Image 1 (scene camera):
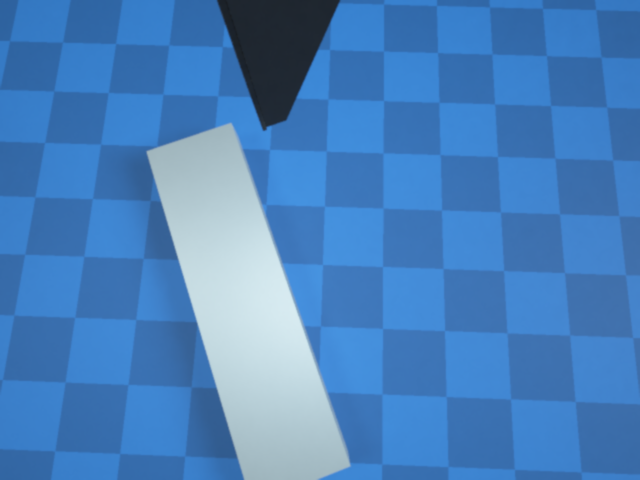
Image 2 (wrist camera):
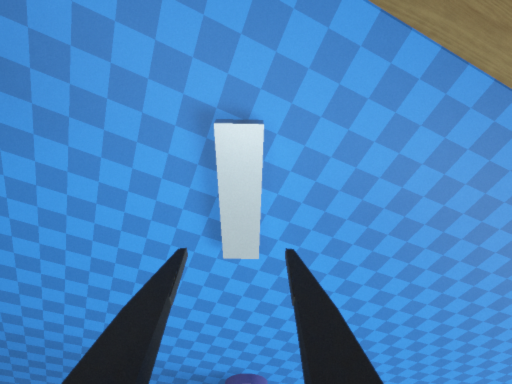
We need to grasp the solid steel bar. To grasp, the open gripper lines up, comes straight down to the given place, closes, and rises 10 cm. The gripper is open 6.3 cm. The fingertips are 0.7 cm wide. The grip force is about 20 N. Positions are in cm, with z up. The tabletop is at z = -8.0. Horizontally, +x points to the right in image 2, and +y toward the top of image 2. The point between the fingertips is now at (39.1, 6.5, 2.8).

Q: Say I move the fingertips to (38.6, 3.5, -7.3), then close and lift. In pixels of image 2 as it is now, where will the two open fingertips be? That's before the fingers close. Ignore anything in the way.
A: (209, 201) and (268, 202)

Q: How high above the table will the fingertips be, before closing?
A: 0.7 cm

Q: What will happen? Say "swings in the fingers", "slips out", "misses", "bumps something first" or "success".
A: success

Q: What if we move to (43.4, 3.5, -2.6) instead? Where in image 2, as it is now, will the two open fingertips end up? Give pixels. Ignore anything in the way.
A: (254, 230) and (324, 231)

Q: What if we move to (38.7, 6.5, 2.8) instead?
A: (181, 251) and (278, 251)
